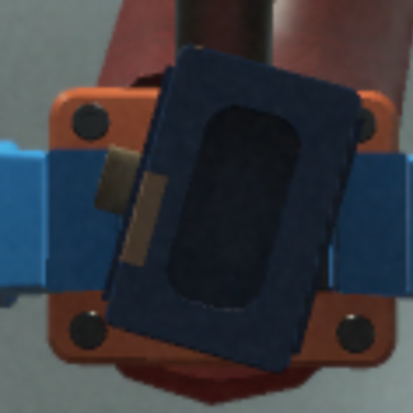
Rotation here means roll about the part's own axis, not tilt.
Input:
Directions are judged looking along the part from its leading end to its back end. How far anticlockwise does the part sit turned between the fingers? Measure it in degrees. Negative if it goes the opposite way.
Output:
-15
